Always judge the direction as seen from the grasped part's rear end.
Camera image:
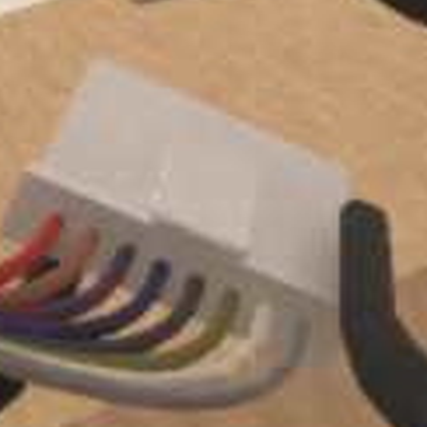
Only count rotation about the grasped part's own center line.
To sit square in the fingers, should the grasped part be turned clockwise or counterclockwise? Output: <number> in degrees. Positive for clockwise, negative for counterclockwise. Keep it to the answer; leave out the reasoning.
-25.7
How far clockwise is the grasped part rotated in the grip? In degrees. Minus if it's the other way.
+25.7
